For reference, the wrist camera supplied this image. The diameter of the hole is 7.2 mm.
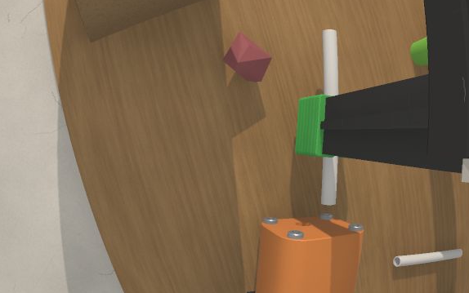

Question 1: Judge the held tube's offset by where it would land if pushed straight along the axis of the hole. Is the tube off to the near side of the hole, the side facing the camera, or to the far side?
far
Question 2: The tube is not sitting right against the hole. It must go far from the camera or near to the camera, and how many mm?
Near to the camera, by 3.3 mm.
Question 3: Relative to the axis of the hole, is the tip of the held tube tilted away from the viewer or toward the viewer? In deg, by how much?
Away, 2°
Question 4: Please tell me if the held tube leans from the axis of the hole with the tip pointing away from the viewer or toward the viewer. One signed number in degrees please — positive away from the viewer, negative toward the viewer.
2
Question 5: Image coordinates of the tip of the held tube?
[328, 203]
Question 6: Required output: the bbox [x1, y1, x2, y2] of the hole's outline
[295, 222, 310, 226]
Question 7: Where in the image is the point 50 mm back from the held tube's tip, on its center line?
[331, 94]
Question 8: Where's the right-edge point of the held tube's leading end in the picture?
[335, 203]
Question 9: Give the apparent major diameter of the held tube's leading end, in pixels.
15 px
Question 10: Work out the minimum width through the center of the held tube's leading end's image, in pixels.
3 px
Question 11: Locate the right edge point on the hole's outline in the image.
[310, 224]
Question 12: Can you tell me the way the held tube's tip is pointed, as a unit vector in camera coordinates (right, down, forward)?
[-0.02, 1.00, -0.07]
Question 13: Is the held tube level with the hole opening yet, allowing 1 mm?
No
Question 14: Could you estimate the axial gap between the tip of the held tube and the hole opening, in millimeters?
9.9 mm
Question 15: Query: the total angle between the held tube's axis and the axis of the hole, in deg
2°
